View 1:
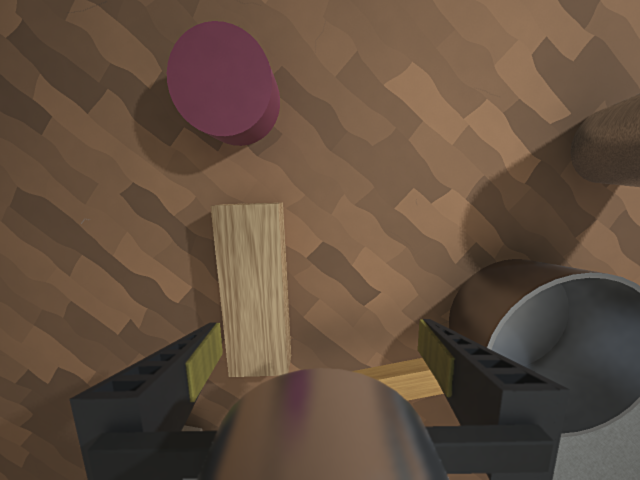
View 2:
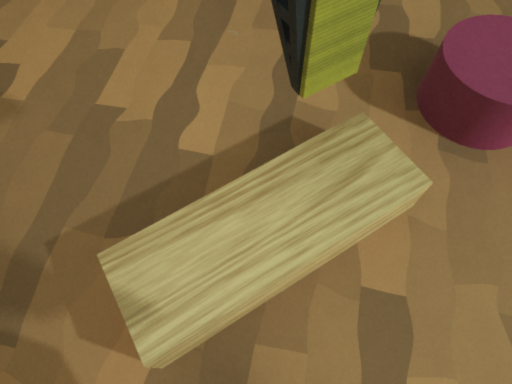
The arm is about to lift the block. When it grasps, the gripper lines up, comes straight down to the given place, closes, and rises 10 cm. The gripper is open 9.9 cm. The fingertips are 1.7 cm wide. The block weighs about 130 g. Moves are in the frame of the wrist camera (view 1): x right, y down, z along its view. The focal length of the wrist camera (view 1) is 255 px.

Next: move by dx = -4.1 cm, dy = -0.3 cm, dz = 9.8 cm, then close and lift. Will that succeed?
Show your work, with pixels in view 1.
Open fingertips: (217, 291) and (329, 289)
Their height above the table: 1.1 cm
Way in: clear.
The fingers overlap it by 1.7 cm from their tips.
Width at the pads: 5.1 cm
Once gripped, the pads press on it head-on.
Weight: about 130 g
Center of mass: (255, 289), 0.2 cm horizontally from the middle of where it's gripped
The pads can hold that.
Answer: Yes

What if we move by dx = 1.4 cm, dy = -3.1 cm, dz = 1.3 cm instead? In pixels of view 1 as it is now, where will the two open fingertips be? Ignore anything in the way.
(256, 273) and (435, 270)

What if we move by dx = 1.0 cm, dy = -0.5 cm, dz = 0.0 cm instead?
(241, 328) and (438, 324)

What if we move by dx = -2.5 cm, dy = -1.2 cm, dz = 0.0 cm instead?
(171, 314) and (368, 311)

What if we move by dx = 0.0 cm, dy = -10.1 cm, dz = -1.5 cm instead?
(208, 123) and (430, 120)
